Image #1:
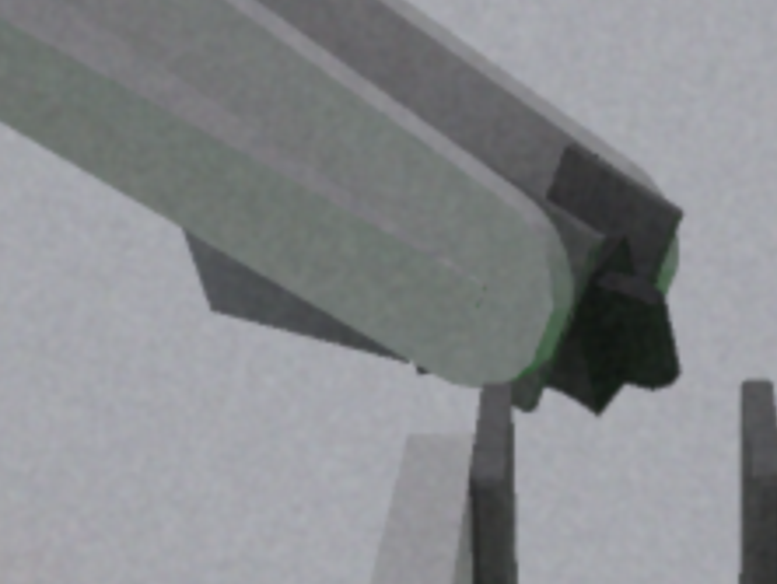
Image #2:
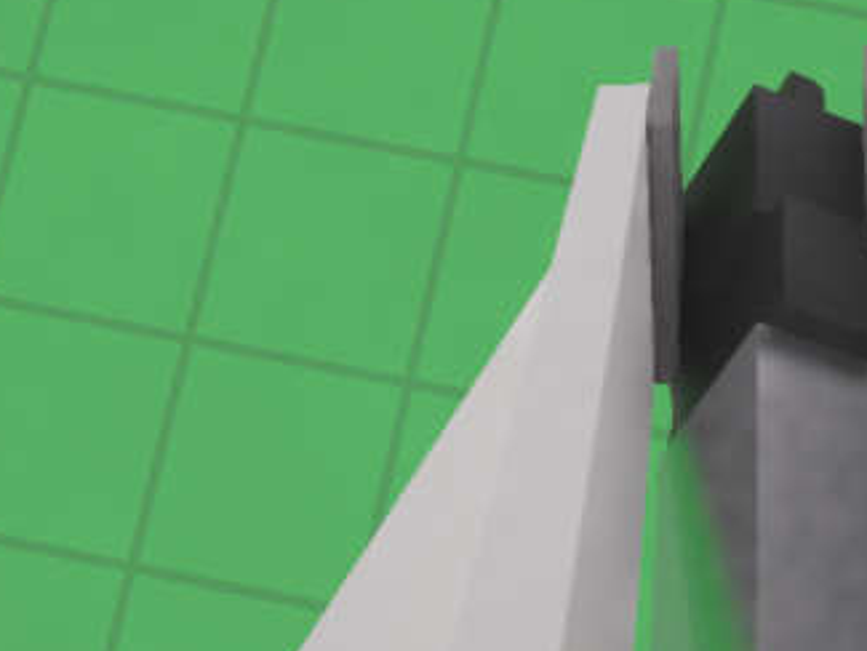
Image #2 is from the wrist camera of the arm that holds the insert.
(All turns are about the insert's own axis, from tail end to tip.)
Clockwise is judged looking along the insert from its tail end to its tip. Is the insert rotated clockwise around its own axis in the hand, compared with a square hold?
Yes
